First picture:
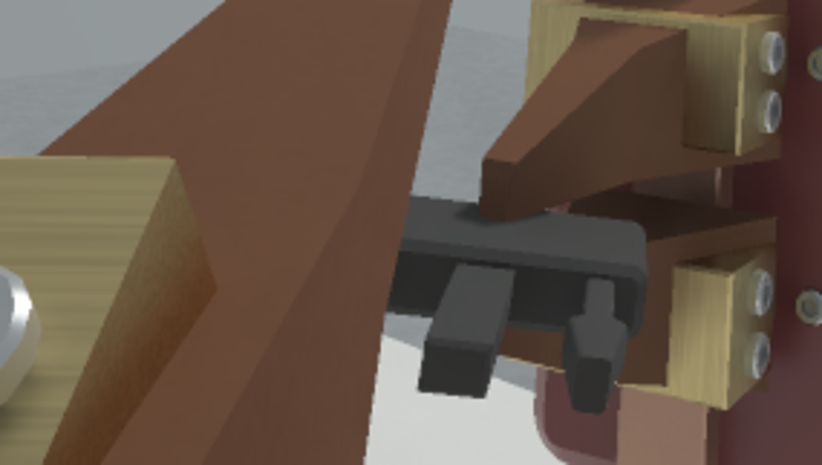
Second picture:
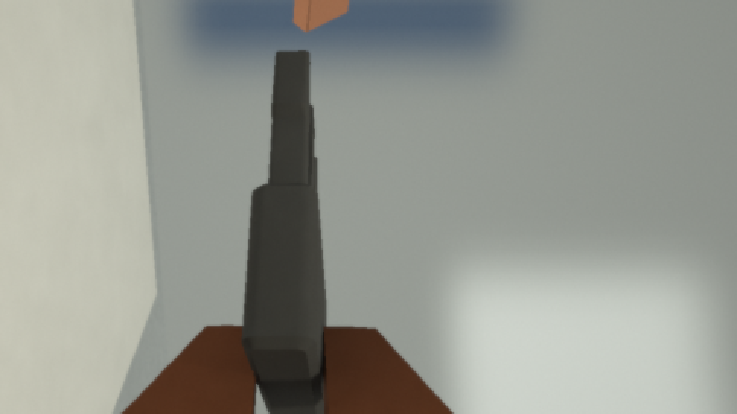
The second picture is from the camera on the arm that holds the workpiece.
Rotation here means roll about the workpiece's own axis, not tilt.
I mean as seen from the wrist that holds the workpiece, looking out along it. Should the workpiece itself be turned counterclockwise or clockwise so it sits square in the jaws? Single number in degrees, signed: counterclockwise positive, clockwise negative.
-5
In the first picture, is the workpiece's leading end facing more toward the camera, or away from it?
Toward
